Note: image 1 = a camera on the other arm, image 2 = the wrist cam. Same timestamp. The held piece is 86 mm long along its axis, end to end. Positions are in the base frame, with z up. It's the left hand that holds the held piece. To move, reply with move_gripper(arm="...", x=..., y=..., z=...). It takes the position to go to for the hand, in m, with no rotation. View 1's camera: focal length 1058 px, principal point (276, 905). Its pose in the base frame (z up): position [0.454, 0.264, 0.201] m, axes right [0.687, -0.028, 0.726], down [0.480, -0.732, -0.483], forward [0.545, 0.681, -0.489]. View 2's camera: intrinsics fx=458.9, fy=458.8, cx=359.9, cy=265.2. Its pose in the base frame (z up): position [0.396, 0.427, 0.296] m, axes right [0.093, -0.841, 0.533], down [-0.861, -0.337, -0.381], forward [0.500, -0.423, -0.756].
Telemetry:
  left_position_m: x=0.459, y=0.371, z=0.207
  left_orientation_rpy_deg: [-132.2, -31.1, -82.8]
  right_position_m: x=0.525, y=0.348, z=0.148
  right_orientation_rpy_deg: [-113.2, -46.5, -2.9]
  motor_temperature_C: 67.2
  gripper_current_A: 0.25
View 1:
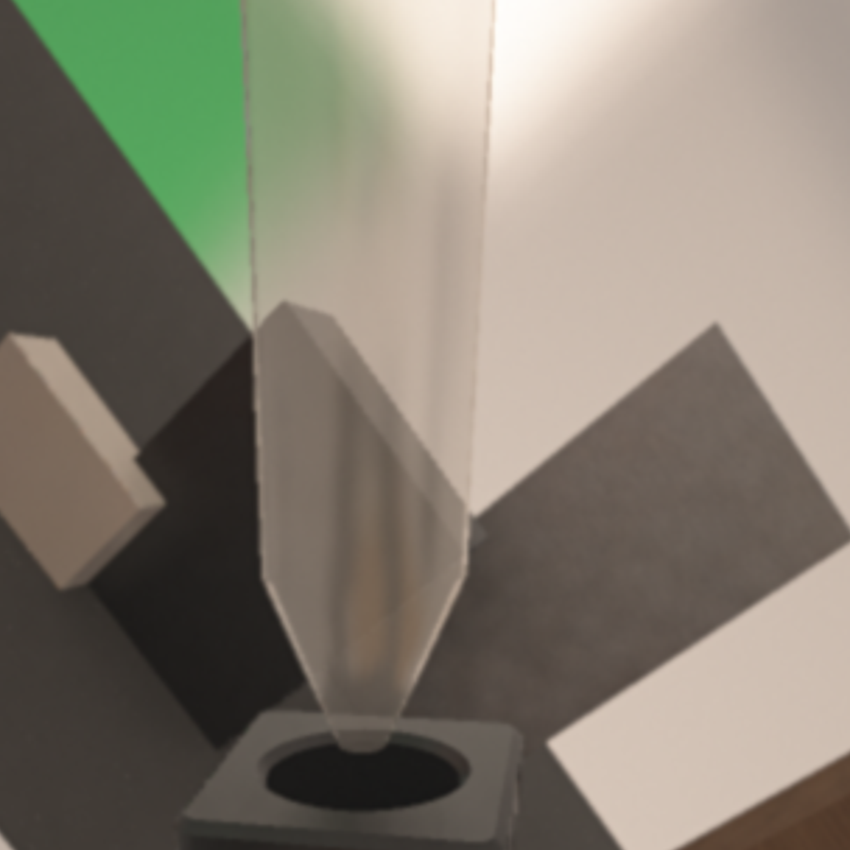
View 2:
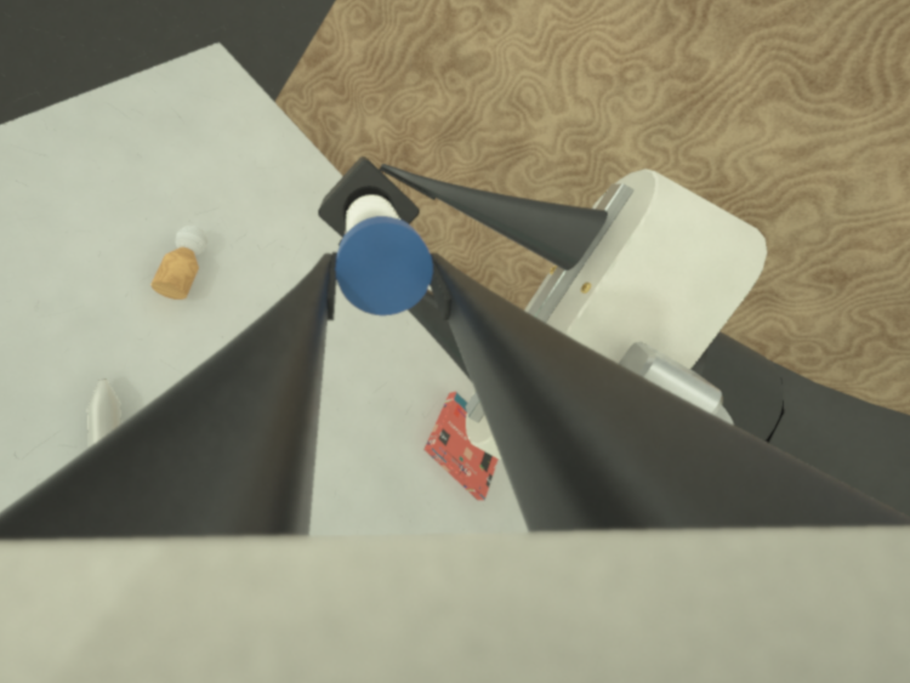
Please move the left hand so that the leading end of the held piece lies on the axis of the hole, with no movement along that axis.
move_gripper(arm="left", x=0.459, y=0.371, z=0.207)
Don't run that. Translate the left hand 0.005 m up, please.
move_gripper(arm="left", x=0.459, y=0.371, z=0.212)
